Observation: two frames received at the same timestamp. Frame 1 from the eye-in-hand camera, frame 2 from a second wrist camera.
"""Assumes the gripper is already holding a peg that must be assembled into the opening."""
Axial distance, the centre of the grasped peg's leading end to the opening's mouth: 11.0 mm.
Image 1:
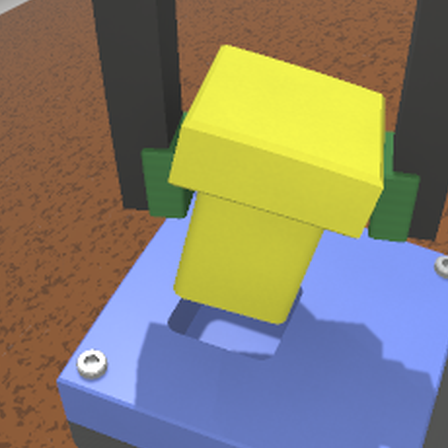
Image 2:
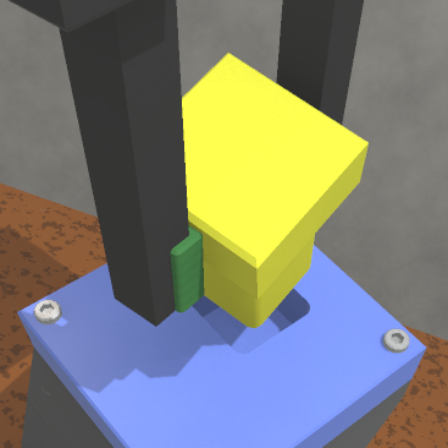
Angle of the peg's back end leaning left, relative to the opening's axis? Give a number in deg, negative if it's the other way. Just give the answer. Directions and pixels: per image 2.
2
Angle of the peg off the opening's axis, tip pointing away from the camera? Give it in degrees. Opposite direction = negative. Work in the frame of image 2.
11
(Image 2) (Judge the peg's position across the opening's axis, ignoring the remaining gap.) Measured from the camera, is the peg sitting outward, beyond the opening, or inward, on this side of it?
Outward
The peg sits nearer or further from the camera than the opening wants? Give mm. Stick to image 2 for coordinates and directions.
Further, 0.7 mm.
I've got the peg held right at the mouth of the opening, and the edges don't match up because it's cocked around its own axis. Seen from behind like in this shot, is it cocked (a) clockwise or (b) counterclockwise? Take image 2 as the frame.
b
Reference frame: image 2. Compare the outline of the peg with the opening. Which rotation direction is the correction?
Clockwise
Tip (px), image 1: (237, 272)
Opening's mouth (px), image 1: (236, 305)
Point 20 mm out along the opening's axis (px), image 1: (241, 236)
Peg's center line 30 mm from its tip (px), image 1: (279, 149)
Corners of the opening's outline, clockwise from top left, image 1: (208, 254), (306, 285), (269, 364), (162, 327)
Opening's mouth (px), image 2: (248, 301)
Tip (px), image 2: (247, 269)
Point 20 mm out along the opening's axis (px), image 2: (250, 244)
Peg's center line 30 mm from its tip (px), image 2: (243, 186)
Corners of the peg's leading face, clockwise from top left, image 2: (239, 210), (315, 262), (255, 332), (178, 276)
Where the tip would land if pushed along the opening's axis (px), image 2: (246, 299)
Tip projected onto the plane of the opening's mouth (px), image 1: (235, 308)
